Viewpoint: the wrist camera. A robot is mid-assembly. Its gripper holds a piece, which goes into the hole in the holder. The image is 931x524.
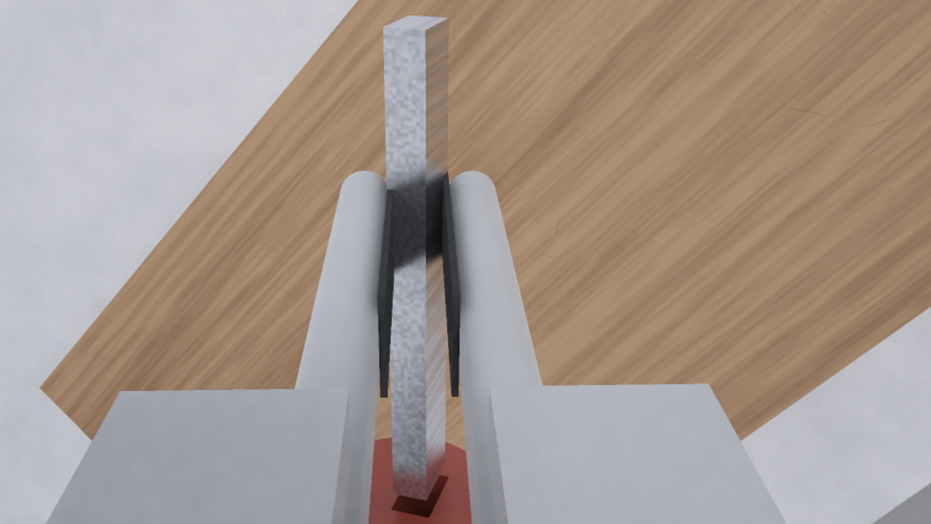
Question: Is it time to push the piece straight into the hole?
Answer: Yes. It's lined up and straight, so push it straight in.
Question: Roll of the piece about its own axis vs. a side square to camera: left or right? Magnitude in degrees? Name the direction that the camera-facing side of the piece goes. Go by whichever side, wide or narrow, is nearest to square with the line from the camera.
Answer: left, 19.1 degrees
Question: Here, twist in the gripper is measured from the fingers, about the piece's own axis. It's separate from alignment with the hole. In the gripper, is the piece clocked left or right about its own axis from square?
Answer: left
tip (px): (419, 478)
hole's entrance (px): (420, 492)
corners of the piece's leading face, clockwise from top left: (413, 457), (445, 463), (426, 500), (393, 493)
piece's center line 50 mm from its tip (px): (418, 200)
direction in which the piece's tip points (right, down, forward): [-0.02, 0.91, 0.42]
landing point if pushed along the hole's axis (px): (419, 491)
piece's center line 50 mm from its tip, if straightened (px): (418, 200)
